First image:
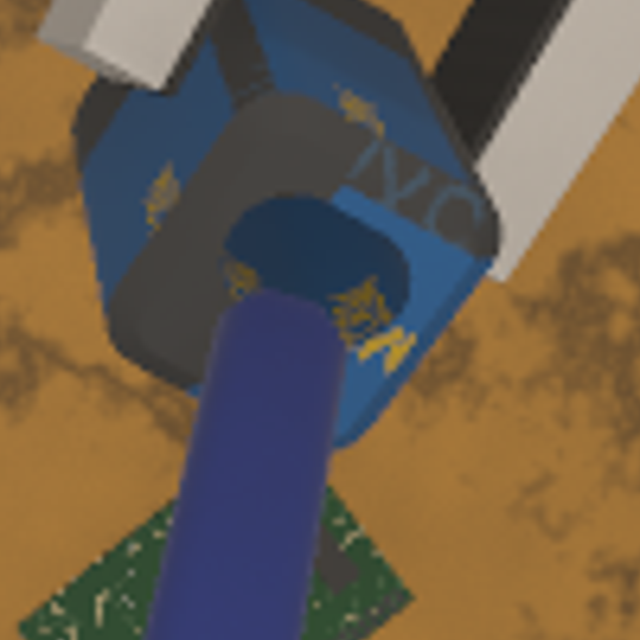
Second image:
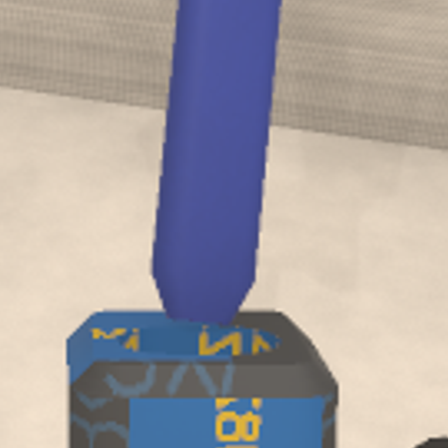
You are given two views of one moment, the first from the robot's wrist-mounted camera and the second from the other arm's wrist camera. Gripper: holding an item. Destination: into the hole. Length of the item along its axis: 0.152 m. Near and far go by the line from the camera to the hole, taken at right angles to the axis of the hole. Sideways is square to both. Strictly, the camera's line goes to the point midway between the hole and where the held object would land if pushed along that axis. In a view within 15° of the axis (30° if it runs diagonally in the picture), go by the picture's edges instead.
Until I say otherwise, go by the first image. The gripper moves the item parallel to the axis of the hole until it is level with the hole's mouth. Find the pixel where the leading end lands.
(286, 308)

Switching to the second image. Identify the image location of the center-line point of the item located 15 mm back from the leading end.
(215, 152)

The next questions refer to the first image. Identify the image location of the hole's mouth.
(316, 271)

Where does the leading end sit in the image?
(287, 312)

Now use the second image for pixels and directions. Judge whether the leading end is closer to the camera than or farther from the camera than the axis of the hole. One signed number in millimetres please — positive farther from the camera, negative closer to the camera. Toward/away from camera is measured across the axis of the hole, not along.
3.4

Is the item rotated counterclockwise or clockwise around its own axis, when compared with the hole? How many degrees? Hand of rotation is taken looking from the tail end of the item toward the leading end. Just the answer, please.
15 deg counterclockwise

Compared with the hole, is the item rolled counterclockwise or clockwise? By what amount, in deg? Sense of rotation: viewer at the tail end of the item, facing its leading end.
15 deg counterclockwise

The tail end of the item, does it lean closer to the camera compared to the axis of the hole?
No

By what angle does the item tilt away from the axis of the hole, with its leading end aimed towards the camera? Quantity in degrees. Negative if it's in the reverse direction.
14

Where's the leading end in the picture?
(198, 321)

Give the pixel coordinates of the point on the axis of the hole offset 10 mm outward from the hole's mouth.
(200, 224)

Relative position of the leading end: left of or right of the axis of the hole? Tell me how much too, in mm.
0.1 mm left

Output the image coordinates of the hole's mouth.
(199, 340)

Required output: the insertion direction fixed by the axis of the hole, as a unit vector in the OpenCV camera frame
[0.00, 0.99, 0.17]

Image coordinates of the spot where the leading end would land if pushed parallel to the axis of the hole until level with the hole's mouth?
(198, 330)

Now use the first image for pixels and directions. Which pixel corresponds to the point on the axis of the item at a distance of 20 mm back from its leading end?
(256, 470)
